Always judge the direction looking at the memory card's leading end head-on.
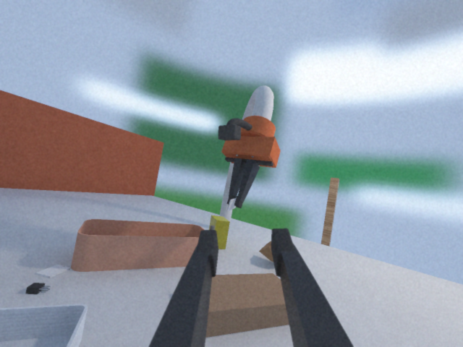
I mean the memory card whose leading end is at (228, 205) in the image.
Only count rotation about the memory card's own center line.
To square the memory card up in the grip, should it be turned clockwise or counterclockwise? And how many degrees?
counterclockwise, 17°
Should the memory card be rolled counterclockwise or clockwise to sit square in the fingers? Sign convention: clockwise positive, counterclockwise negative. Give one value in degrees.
-17
